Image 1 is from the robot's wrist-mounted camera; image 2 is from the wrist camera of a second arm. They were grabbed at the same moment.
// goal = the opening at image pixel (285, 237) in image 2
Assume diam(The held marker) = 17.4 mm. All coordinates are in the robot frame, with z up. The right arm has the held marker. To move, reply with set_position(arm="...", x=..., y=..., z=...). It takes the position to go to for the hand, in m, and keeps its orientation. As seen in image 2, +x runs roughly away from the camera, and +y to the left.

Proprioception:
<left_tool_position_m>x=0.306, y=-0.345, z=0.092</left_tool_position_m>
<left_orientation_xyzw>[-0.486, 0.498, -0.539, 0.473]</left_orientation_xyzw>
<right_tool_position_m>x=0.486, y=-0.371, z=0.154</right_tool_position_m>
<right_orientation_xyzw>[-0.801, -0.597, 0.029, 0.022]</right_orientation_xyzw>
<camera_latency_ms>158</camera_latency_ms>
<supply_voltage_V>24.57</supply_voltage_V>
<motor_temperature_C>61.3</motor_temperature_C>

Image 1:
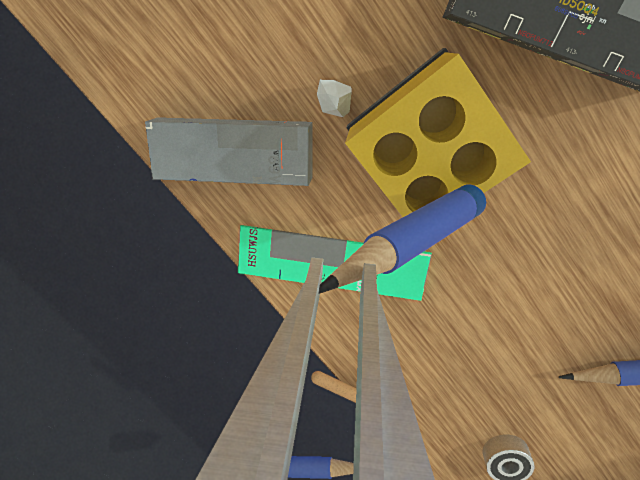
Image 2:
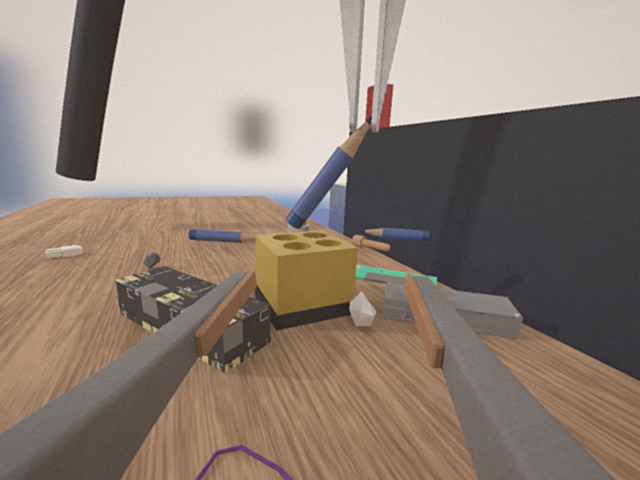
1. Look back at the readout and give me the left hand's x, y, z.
x=0.306, y=-0.345, z=0.092

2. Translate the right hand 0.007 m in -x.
set_position(arm="right", x=0.479, y=-0.371, z=0.154)
